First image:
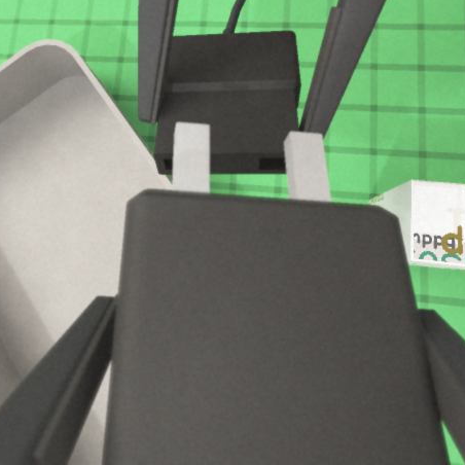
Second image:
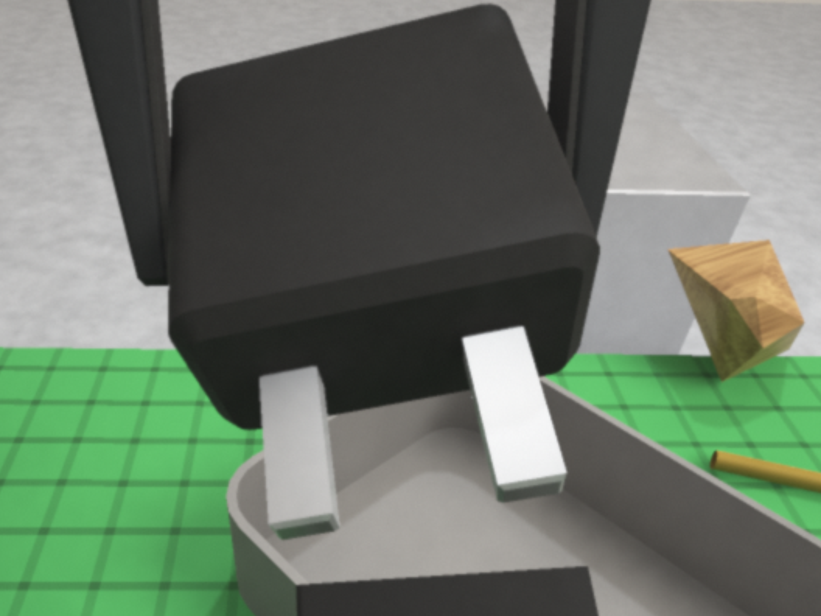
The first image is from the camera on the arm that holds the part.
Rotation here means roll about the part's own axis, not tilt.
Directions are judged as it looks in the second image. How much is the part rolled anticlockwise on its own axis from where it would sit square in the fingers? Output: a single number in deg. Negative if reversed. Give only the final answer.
+13
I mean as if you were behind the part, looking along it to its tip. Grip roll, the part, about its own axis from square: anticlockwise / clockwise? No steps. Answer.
clockwise
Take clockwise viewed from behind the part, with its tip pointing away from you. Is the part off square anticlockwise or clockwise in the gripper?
clockwise
